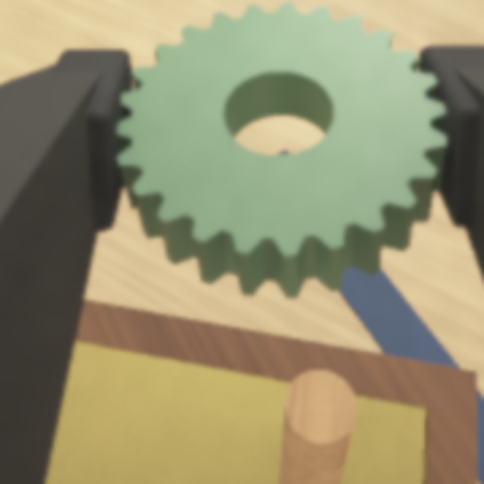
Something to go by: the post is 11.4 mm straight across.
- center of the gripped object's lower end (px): (280, 156)
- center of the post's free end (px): (320, 405)
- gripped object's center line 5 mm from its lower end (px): (279, 127)
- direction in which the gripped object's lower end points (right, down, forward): [0.06, 0.74, 0.66]
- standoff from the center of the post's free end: 60.3 mm
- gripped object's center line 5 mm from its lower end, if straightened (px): (281, 130)
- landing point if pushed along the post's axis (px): (271, 369)
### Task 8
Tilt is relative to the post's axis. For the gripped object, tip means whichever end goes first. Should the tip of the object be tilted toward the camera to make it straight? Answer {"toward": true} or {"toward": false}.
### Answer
{"toward": false}
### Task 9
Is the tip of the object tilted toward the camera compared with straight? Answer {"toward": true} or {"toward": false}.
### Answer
{"toward": true}
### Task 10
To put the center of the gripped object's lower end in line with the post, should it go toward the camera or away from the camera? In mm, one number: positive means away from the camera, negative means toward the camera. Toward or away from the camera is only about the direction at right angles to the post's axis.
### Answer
-4.6
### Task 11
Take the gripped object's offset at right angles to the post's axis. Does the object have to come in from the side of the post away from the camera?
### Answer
Yes
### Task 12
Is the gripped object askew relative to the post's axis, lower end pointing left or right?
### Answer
right
